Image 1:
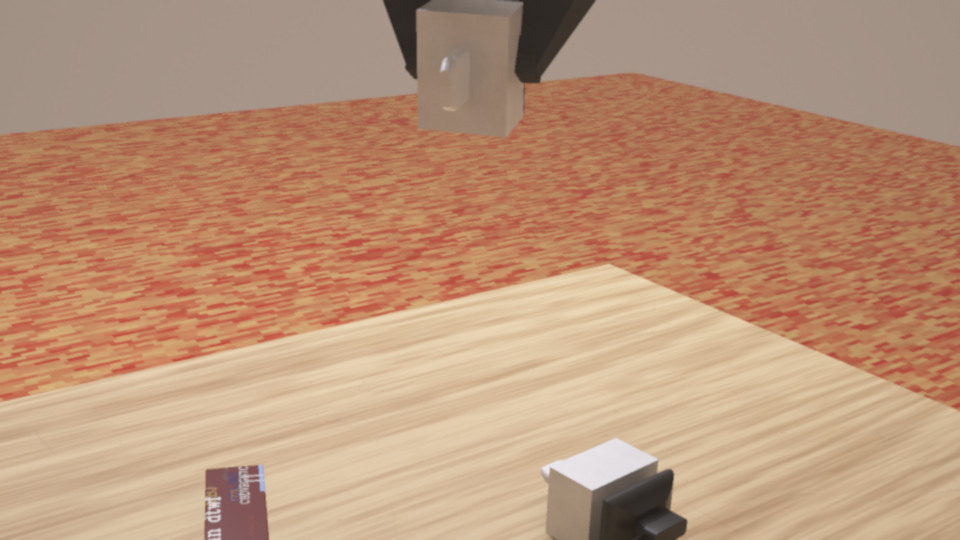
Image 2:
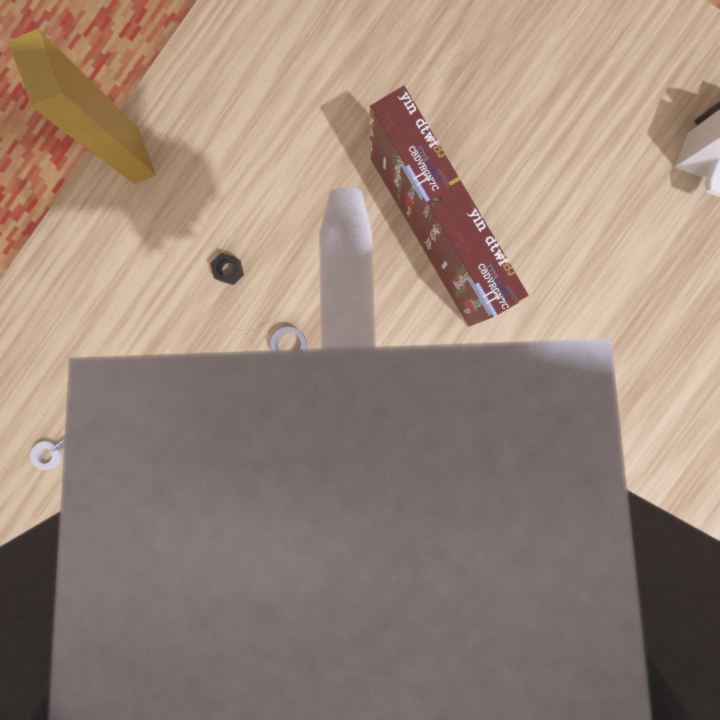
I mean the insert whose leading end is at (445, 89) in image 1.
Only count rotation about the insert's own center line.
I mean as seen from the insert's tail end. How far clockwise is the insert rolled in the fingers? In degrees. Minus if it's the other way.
-3
